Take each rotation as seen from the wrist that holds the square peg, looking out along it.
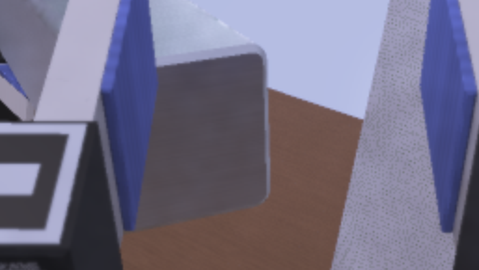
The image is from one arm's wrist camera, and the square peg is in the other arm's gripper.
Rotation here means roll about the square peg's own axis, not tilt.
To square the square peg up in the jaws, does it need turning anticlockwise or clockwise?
Anticlockwise
